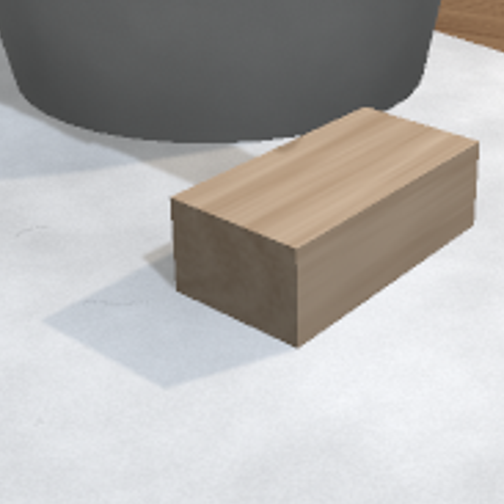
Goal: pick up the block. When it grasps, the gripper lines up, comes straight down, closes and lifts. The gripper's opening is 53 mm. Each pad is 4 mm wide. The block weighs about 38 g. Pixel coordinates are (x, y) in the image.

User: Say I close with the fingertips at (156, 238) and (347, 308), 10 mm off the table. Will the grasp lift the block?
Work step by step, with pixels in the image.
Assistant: Way in: clear.
The fingers overlap it by 14 mm from their tips.
Width at the pads: 36 mm
Once gripped, the pads press on it about 5° from head-on.
Weight: about 38 g
Center of mass: (335, 212), 31 mm horizontally from the middle of where it's gripped
The pads can hold that.
Answer: Yes
